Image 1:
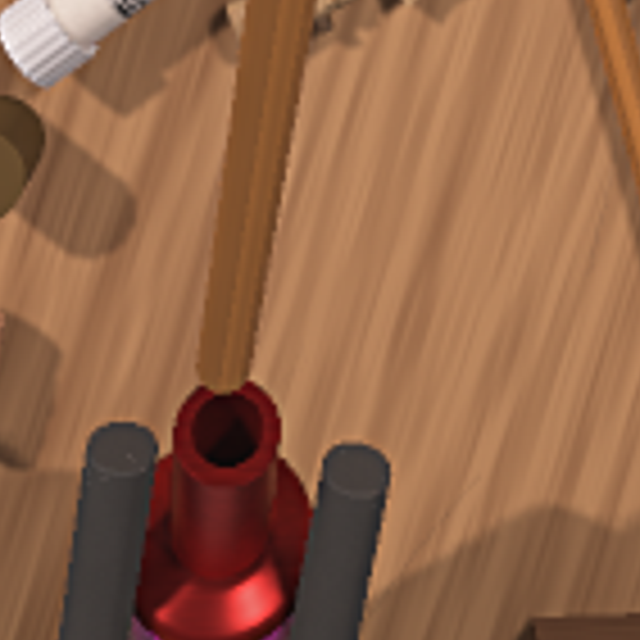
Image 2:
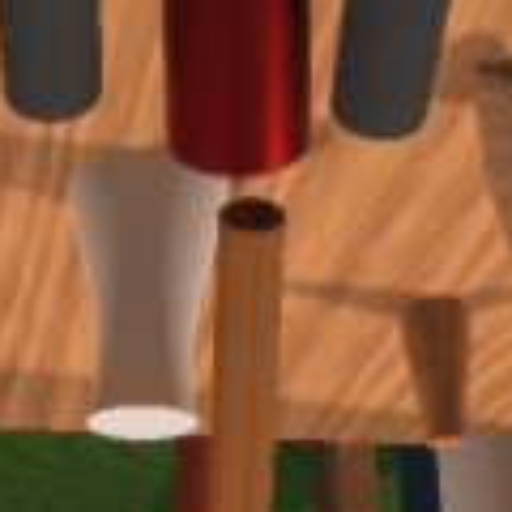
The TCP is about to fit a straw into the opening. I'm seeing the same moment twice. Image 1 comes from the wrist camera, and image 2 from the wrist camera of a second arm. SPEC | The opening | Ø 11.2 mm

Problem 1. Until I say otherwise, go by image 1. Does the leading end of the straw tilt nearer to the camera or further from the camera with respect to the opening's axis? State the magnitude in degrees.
0°
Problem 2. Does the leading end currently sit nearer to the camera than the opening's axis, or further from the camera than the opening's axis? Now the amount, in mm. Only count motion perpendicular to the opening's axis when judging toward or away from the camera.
Further, 3.7 mm
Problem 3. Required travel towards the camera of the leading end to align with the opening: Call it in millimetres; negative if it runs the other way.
3.7
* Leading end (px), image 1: [223, 365]
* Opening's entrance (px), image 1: [227, 429]
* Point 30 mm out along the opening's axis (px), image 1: [237, 323]
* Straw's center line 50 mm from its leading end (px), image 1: [255, 167]
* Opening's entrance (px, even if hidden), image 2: [238, 143]
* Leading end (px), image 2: [251, 214]
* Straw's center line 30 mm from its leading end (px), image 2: [243, 417]
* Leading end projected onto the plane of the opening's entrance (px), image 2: [251, 128]
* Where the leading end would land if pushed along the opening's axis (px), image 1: [220, 404]
